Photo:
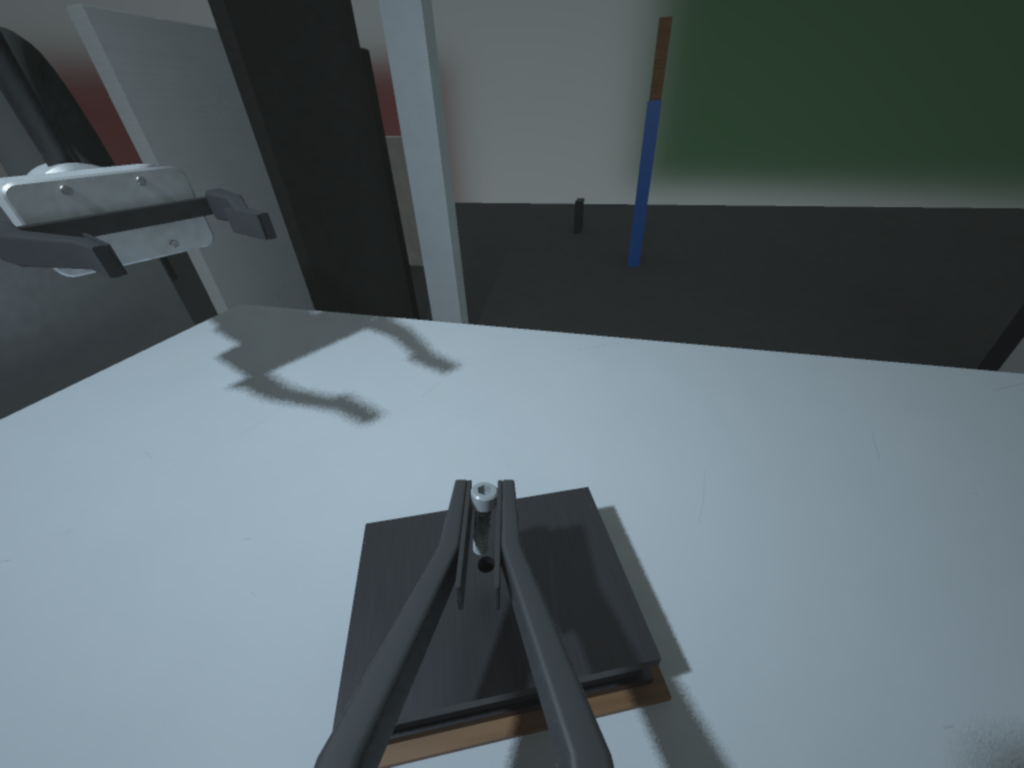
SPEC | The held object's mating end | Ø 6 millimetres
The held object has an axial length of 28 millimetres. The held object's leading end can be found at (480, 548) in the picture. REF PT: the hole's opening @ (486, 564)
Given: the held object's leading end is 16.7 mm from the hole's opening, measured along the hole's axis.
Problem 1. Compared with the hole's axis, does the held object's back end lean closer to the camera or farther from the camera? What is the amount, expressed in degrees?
6.9 degrees farther
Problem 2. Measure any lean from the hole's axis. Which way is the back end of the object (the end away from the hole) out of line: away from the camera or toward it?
Away from the camera
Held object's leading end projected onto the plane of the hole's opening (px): (484, 573)
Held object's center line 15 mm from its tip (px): (482, 518)
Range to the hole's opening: 17.7 cm
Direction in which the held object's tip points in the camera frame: [-0.09, 0.89, 0.44]
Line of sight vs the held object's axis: 41.5 degrees
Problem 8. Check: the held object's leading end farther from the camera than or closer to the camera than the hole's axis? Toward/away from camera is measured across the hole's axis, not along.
Closer
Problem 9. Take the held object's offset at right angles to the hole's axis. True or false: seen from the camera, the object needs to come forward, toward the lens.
False
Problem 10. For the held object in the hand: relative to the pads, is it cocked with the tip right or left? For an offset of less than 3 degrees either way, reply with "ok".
Left
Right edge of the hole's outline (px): (495, 562)
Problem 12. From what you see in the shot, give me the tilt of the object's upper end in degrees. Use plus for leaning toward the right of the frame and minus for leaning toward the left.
8.7°
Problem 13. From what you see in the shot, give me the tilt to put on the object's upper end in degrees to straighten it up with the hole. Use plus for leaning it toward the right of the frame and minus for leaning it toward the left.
-8.7°
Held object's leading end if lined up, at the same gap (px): (482, 539)
